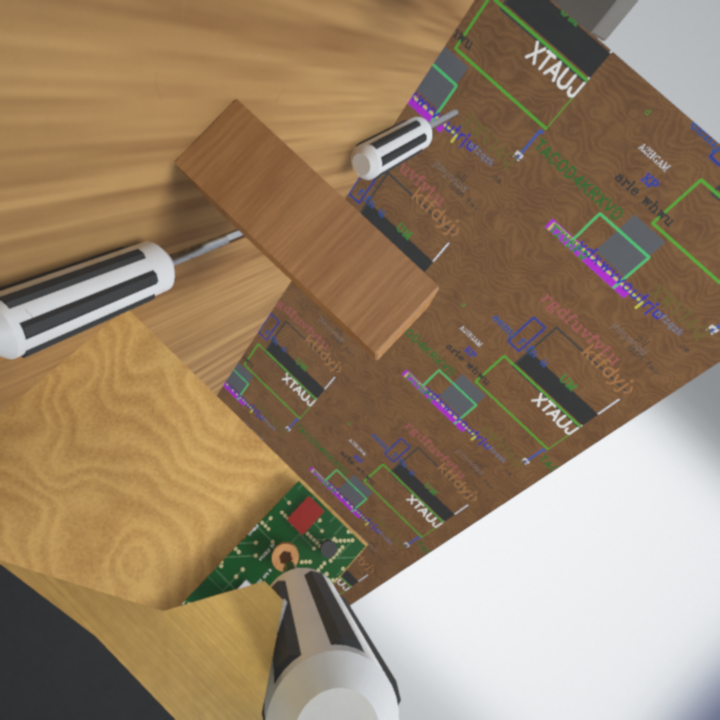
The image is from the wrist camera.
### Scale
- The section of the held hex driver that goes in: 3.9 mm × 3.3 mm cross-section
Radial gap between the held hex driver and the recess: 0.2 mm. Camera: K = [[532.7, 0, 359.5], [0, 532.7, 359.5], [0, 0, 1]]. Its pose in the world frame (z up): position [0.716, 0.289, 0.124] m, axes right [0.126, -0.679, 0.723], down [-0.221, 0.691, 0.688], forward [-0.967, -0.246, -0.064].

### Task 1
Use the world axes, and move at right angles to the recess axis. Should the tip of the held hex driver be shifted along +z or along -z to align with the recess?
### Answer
-z
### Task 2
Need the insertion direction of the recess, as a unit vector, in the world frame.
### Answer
[-1.00, 0.00, 0.00]
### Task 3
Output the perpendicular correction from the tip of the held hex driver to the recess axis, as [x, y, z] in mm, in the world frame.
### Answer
[0.0, 0.8, -1.2]
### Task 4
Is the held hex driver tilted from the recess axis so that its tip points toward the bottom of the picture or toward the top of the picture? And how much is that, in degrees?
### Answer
Up, 3°
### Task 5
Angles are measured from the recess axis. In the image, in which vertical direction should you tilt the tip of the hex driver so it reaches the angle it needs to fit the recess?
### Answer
Down
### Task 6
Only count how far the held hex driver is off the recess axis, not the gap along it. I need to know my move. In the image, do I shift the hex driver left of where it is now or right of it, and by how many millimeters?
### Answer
Left of it, 1 mm
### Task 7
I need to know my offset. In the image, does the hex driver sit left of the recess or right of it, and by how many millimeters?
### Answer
Right of it, 1 mm
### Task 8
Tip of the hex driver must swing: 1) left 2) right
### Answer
2
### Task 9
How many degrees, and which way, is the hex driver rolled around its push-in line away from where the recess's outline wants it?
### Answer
20° counterclockwise.
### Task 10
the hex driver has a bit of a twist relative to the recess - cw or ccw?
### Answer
ccw
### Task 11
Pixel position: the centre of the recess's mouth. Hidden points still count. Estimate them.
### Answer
[285, 557]
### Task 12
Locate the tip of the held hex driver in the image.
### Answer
[289, 567]
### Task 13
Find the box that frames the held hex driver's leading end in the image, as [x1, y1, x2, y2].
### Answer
[283, 561, 296, 574]
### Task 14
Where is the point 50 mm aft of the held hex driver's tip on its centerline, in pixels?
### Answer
[304, 619]
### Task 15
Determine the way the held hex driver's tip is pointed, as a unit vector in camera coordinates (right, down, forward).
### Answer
[-0.18, 0.18, 0.97]
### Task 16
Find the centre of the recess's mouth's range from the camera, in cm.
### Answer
18.2 cm
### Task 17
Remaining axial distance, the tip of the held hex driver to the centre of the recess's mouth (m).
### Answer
Unclear from nearly end-on: roughly 0.002 to 0.021 m. A side view would help.
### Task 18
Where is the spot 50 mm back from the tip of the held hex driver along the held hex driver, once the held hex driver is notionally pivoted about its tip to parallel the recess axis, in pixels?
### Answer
[289, 607]
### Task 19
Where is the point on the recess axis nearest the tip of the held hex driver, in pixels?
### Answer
[284, 566]
